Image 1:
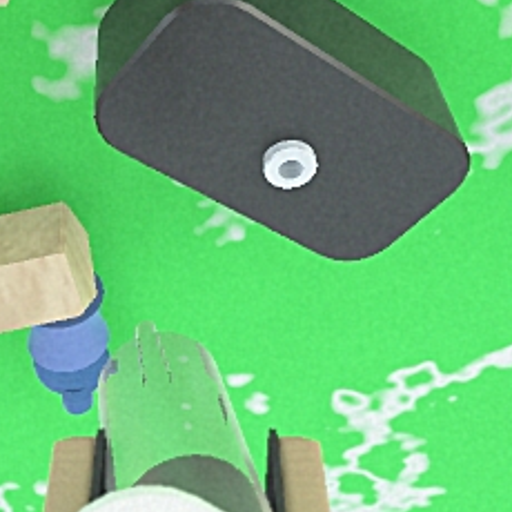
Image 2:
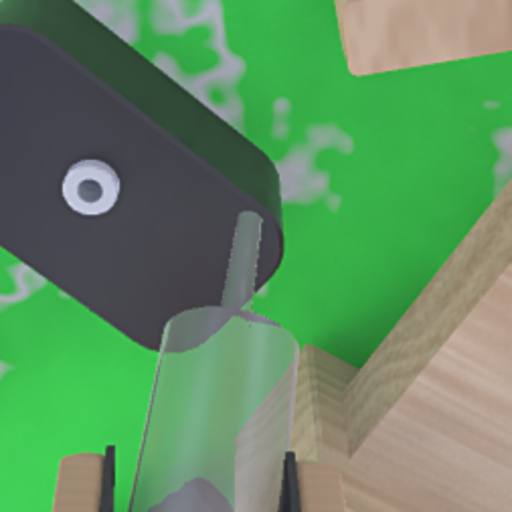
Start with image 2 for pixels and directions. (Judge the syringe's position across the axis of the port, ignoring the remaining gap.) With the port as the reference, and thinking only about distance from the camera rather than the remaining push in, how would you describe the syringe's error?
Closer to the camera than the target

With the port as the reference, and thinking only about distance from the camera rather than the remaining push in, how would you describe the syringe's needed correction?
Further from the camera

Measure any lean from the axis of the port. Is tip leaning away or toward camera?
toward

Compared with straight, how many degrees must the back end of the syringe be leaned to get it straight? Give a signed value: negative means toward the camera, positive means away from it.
-27°

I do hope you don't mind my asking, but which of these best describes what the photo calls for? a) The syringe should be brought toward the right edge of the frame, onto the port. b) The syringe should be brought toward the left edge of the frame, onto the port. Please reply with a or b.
b

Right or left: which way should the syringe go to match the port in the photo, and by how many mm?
Left, 26.9 mm

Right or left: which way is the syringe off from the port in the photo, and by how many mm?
Right, 26.9 mm

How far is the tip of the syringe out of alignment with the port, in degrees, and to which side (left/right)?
2 degrees, right

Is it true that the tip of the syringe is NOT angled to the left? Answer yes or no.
yes
